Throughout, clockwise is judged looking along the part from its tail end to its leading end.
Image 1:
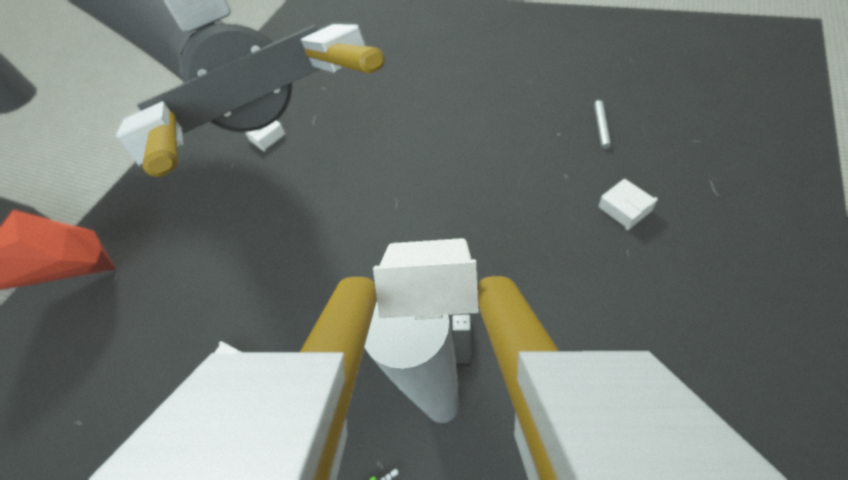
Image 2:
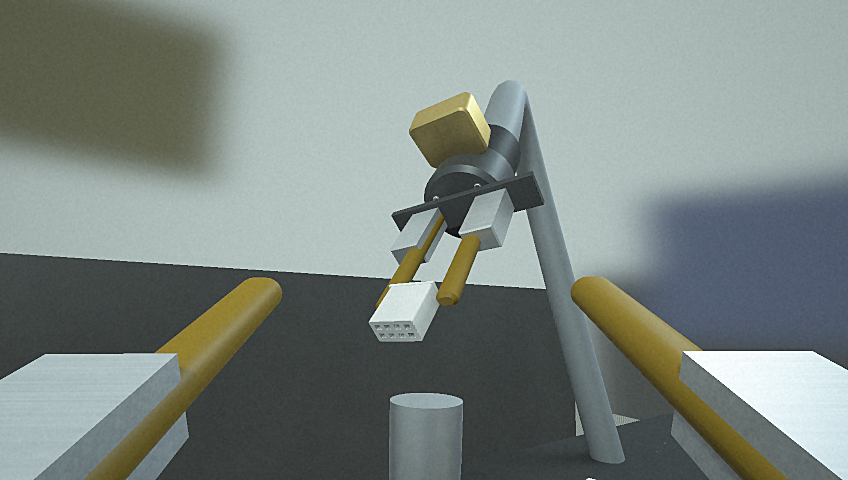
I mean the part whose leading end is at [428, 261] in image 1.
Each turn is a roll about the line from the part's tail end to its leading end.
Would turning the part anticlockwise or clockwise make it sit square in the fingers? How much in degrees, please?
4.5 deg clockwise
